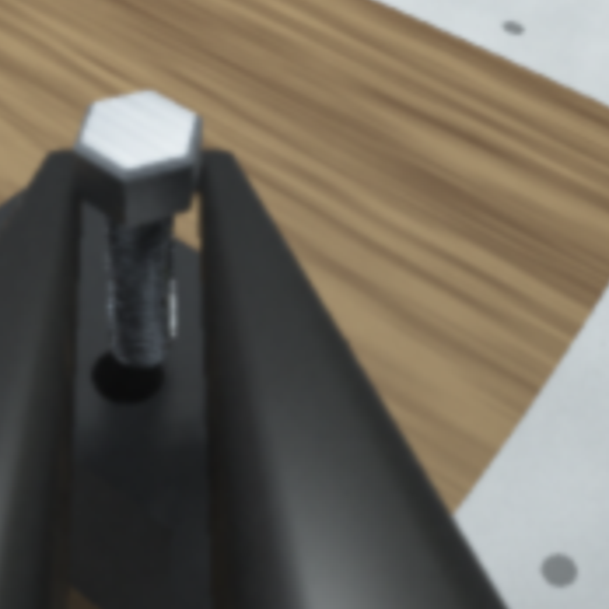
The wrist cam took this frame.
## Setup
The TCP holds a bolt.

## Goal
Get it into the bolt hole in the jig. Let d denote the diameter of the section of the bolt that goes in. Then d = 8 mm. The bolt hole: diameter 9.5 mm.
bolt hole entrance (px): (127, 375)
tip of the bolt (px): (141, 344)
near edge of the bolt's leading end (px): (141, 368)
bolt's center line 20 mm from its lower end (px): (140, 239)
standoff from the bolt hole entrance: 4 mm
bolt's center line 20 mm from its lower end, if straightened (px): (141, 238)
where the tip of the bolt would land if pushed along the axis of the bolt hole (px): (141, 363)
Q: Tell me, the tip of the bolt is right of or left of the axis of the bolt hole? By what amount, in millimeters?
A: 2 mm right
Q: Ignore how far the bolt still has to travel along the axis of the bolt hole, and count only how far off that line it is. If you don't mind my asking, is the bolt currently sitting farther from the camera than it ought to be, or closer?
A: farther
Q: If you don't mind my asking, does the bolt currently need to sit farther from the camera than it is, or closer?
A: closer
